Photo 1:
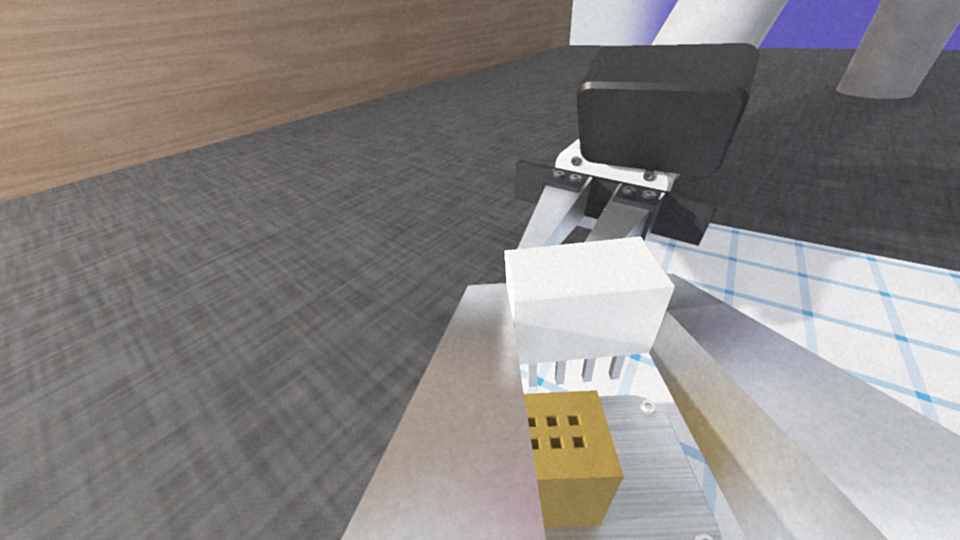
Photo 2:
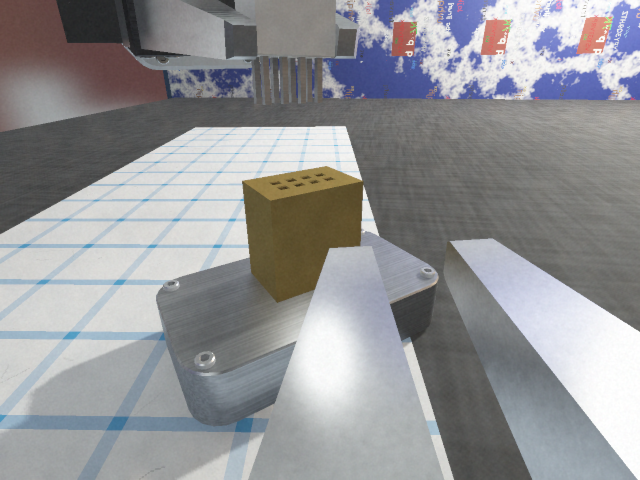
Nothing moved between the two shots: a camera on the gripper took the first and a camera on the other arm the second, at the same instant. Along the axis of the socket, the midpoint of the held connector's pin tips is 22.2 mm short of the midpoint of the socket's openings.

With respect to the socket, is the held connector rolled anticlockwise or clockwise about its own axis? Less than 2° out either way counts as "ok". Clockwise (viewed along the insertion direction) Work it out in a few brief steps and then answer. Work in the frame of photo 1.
Across its bottom, its midline runs from (526, 372) to (612, 364)
Matched to the socket, that would run from (526, 371) to (613, 365)
So it's rolled about 1° anticlockwise
Answer: ok

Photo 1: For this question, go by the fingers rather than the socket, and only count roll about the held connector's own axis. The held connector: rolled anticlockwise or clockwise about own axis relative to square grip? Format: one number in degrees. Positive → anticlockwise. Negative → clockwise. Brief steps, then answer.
Across its bottom, its midline runs from (526, 372) to (612, 364)
Square in the fingers, that would run from (526, 370) to (613, 365)
So it's rolled about 2° anticlockwise
Answer: 2

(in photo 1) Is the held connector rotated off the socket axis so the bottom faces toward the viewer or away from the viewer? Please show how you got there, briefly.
If it were straight, the held connector would be seen about 36° from end-on
It's seen about 34° from end-on
Its top leans 36 - 34 = 2° toward the viewer, so its bottom points away from the viewer
Answer: Away

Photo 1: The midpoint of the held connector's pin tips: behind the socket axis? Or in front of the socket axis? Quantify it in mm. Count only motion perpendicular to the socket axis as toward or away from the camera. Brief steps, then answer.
Photo 1: bottom at (569, 368), socket at (543, 431)
Photo 2: bottom at (288, 103), socket at (302, 180)
Let g be the gap along the axis, d the offset away from photo 1's camera, and s the offset to the right in photo 1
s ≈ 3.6 mm
In photo 1 it looks 12.1 mm out along the axis: 0.45 g + 0.89 d - 0.04 s = 12.1
In photo 2 it looks 20.3 mm out along the axis: 0.95 g - 0.29 d - 0.06 s = 20.3
Solving: g = 22.3 mm, d = 2.5 mm
Answer: Behind, 2.5 mm

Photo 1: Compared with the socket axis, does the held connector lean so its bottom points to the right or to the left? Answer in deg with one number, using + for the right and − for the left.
1
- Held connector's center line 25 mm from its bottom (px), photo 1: (581, 271)
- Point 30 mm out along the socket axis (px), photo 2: (299, 70)
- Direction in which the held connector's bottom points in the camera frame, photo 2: [0.00, 0.92, 0.39]
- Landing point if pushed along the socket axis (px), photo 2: (292, 184)
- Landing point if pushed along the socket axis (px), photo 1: (560, 425)
